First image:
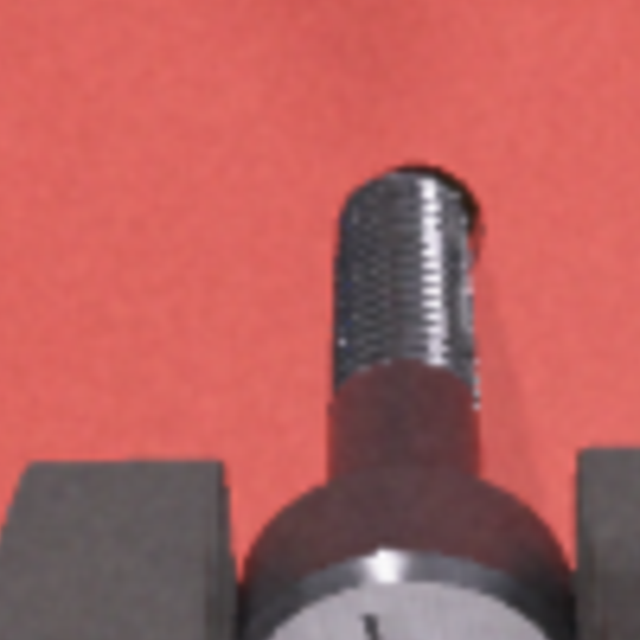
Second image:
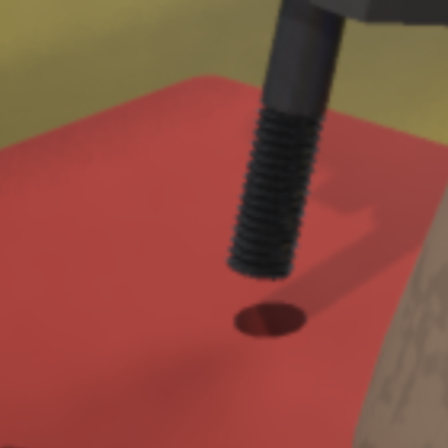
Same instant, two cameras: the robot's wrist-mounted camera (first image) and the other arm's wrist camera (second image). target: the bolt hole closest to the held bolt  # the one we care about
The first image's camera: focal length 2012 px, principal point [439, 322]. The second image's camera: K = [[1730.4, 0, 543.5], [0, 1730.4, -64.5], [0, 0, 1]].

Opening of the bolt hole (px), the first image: [416, 231]
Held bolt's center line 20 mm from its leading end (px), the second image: [293, 103]
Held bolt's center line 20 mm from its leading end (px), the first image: [403, 425]
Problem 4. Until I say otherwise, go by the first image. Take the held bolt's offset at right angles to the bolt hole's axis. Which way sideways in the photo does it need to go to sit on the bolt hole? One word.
right
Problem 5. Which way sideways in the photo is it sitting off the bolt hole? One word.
left
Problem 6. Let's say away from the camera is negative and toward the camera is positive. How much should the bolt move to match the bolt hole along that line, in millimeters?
-2.6 mm
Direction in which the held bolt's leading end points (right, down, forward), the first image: [-0.02, -0.54, 0.84]
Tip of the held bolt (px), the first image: [401, 226]
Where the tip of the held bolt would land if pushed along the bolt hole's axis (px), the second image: [259, 330]
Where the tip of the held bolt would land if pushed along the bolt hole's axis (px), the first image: [397, 193]
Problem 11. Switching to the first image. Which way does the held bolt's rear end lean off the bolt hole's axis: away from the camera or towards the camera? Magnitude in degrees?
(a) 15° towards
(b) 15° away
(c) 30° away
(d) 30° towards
b
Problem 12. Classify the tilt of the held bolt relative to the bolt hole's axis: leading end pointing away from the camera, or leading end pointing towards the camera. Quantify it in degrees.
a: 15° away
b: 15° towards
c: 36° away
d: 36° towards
b
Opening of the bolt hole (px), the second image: [270, 319]
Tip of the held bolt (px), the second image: [258, 269]
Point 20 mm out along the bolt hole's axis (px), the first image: [429, 331]
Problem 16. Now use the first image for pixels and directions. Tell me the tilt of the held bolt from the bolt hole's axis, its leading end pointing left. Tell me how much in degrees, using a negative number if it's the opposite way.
-3
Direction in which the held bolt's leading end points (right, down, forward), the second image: [-0.22, 0.97, 0.10]
